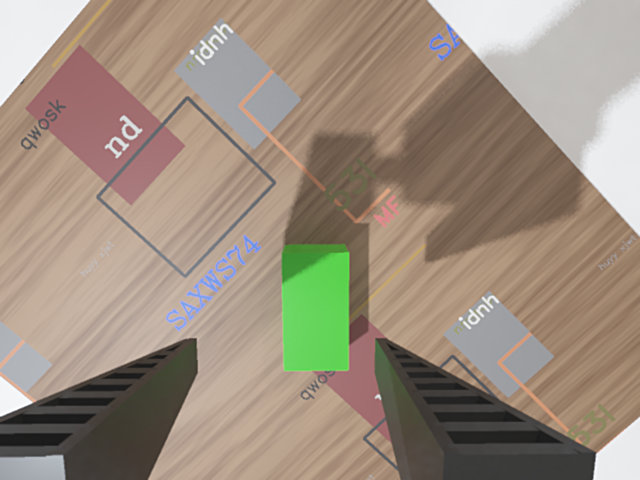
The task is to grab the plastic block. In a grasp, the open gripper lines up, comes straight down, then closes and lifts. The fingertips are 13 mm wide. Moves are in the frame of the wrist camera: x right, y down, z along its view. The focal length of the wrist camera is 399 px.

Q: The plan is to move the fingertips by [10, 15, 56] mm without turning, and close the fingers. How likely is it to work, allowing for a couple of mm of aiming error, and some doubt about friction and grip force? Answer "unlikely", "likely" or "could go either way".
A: likely
